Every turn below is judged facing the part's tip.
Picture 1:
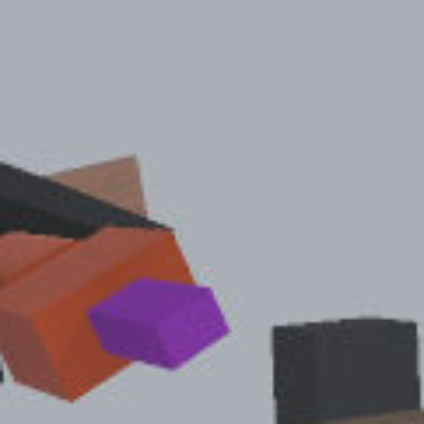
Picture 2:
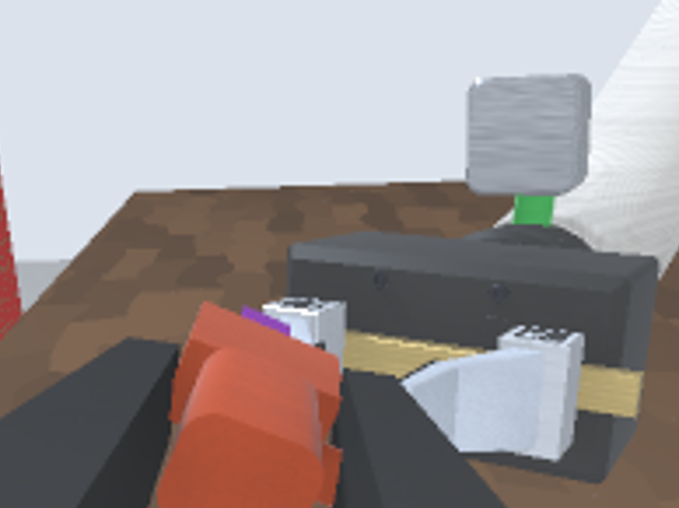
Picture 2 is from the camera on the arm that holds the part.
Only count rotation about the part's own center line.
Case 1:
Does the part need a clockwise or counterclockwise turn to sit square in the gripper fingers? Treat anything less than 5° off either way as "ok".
Clockwise

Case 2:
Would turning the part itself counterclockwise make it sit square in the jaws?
No

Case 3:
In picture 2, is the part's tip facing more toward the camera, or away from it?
Away
